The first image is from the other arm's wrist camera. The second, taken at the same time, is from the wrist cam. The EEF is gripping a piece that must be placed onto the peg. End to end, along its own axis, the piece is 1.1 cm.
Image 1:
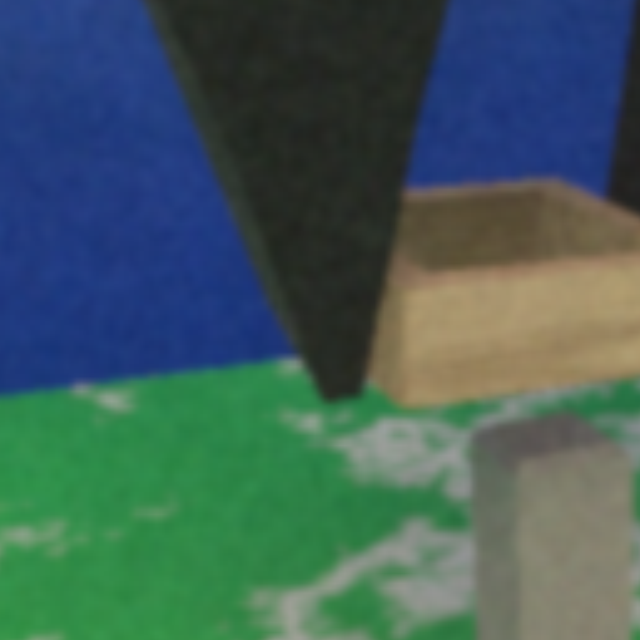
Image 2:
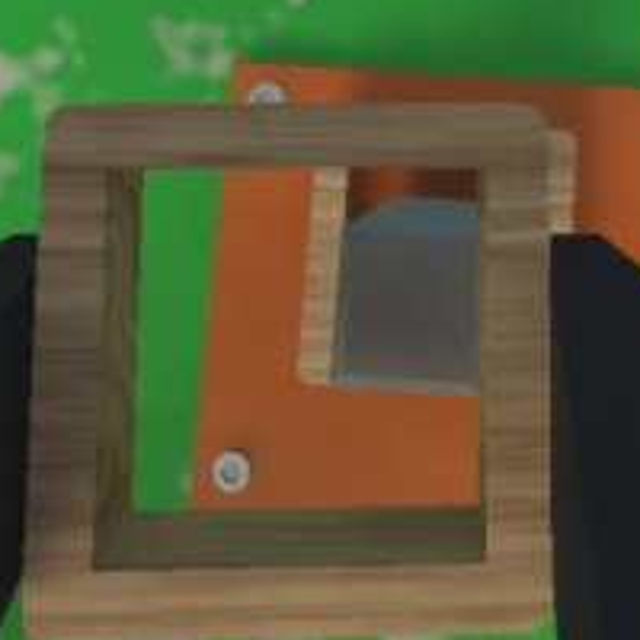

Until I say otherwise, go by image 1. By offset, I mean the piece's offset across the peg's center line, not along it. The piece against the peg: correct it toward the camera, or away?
away
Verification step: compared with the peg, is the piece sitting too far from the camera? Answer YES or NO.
NO
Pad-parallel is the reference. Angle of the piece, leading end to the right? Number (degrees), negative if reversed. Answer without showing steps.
-3
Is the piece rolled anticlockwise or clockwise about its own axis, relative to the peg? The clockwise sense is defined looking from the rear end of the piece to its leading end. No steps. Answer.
Anticlockwise
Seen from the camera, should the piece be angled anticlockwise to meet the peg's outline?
No
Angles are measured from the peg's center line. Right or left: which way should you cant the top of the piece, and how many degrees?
Left, 4 degrees
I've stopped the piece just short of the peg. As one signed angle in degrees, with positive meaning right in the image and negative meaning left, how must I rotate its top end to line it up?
-4°
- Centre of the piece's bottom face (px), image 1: [485, 334]
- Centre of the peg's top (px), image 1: [548, 433]
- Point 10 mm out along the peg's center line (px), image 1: [546, 344]
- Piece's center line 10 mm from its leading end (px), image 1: [489, 239]
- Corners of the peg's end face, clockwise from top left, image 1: [484, 426], [572, 409], [615, 441], [523, 459]
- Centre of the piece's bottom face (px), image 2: [309, 330]
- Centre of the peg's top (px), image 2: [410, 314]
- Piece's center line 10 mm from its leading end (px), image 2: [296, 360]
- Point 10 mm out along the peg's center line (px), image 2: [401, 332]
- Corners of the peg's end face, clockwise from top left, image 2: [353, 245], [476, 254], [468, 383], [343, 374]
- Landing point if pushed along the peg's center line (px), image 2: [331, 307]
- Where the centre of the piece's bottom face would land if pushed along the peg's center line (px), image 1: [490, 444]
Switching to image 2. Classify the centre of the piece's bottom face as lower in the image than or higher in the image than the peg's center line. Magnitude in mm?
0 mm
